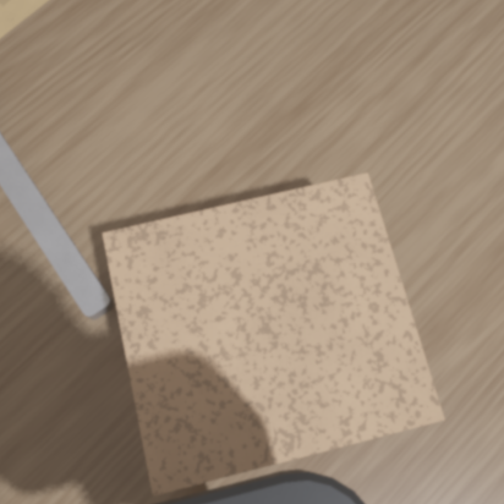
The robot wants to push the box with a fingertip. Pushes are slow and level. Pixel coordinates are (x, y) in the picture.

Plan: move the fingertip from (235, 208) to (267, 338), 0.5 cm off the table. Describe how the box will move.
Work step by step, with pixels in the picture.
In the picture, it goes mostly down.
The center of mass is at (268, 338). Projected to the push's height, it's at (268, 349).
The push's line passes through the center of mass.
Pushing down, through the center of mass, slides it with almost no turn.
Answer: It slides along with almost no turn.
